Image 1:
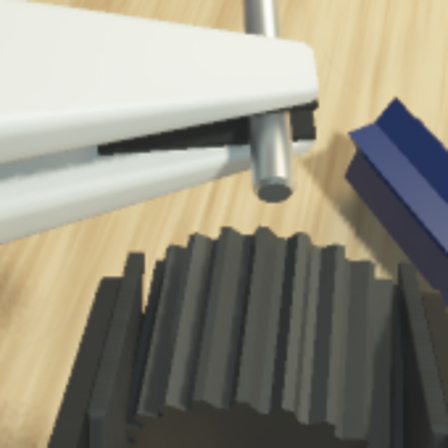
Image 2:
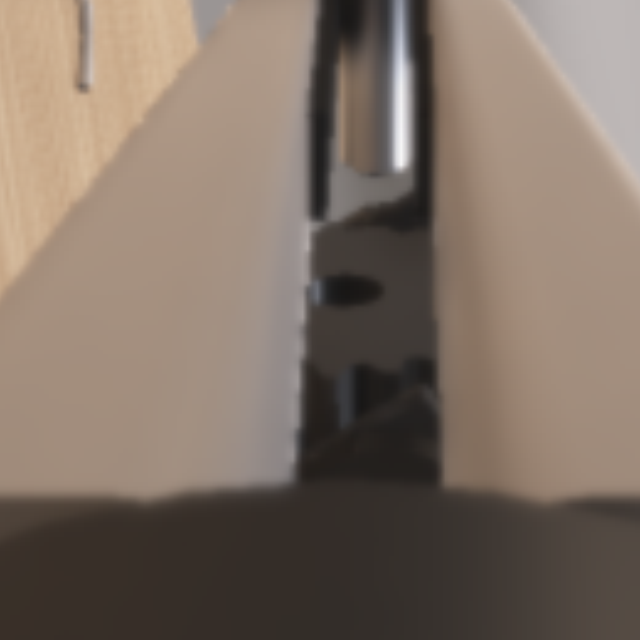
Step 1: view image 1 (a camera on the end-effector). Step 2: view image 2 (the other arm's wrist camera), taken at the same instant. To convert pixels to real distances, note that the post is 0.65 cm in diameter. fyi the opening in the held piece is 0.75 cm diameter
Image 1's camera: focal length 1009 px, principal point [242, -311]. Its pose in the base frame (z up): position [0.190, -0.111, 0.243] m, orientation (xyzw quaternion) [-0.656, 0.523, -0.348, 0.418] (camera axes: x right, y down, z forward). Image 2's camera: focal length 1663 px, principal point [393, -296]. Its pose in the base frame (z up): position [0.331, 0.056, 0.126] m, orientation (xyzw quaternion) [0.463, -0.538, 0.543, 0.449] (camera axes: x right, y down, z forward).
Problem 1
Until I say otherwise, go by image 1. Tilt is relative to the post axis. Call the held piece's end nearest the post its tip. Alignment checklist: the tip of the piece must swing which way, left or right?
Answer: left
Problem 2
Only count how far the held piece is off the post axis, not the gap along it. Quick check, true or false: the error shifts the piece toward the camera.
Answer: False
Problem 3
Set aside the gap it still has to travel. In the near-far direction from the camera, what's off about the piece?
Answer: It's too far from the camera.
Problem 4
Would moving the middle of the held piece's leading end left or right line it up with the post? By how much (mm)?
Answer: right, 0.8 mm
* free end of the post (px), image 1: [274, 193]
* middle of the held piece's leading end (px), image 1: [276, 296]
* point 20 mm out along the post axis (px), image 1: [285, 343]
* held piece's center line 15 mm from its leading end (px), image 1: [263, 421]
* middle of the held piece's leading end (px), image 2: [344, 290]
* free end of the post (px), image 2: [375, 161]
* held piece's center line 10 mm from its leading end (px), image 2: [345, 395]
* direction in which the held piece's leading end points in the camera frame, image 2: [-0.01, -1.00, -0.05]
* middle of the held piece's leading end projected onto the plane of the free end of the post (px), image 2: [343, 165]
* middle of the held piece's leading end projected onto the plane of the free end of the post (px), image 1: [270, 204]
